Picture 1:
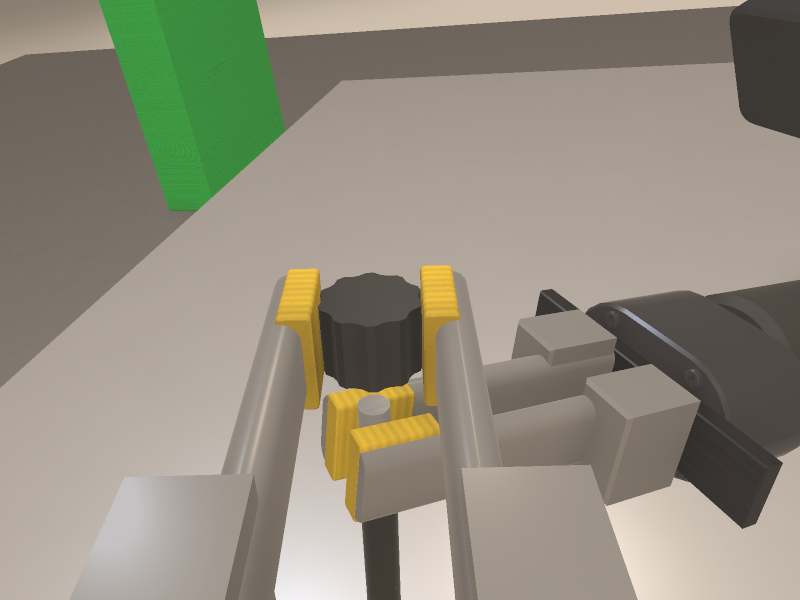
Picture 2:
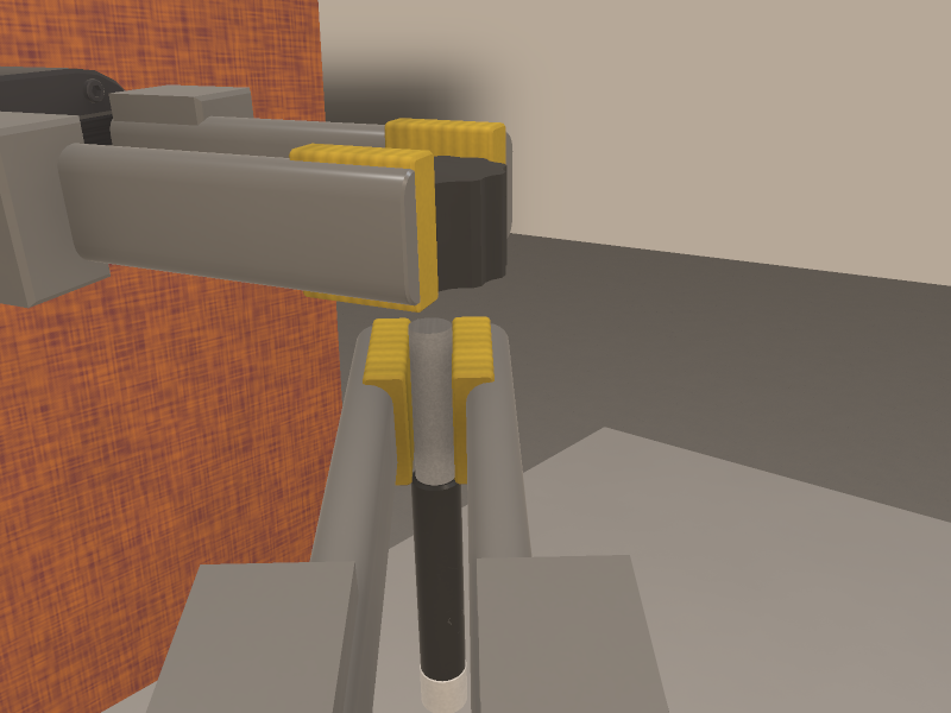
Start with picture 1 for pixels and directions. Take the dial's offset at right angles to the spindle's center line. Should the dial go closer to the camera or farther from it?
Closer
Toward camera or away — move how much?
2.6 mm toward the camera.
